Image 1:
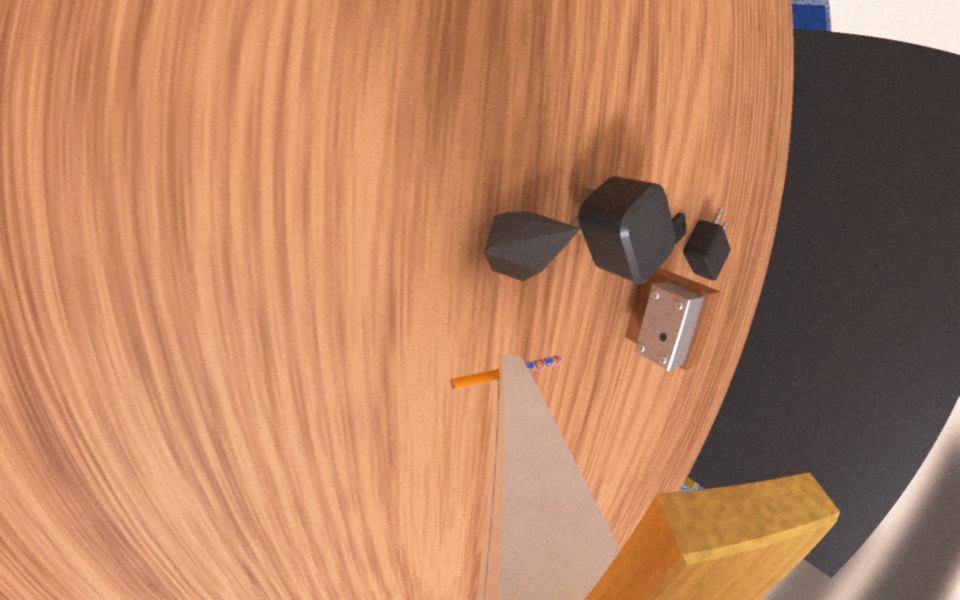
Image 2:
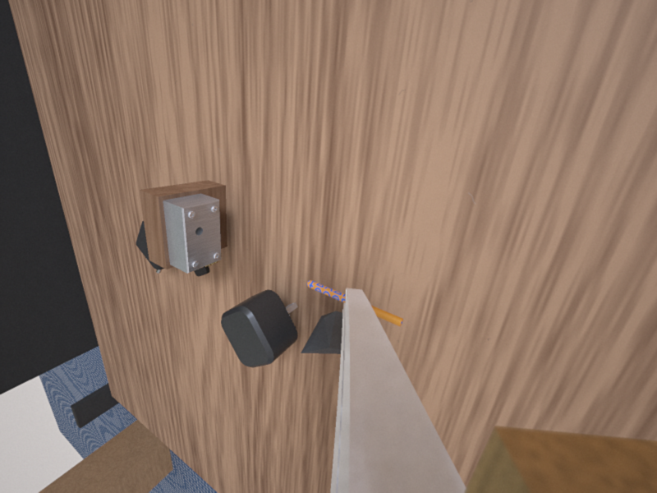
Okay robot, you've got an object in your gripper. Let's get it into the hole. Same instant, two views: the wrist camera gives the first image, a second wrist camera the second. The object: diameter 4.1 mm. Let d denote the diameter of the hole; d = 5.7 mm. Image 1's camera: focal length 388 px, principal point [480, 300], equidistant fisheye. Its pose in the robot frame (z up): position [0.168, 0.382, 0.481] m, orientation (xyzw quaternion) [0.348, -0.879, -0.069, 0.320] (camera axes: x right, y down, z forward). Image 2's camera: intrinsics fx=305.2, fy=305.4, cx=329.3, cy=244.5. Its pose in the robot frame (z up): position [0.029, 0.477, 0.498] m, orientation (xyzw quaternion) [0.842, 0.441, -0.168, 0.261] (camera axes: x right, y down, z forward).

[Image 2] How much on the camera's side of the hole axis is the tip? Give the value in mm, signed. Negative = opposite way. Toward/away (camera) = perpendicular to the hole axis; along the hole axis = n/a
-2

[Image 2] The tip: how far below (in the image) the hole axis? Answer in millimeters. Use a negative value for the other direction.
3

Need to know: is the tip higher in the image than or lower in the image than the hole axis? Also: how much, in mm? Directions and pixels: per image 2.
lower, 3 mm
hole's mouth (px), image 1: [662, 337]
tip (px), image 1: [560, 359]
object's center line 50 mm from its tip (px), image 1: [461, 381]
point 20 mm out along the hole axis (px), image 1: [644, 342]
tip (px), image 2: [307, 282]
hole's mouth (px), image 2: [199, 231]
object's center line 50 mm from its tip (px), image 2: [393, 319]
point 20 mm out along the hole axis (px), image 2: [220, 239]
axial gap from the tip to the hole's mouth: 89 mm
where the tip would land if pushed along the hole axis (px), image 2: [199, 236]
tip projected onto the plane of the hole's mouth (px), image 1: [664, 330]
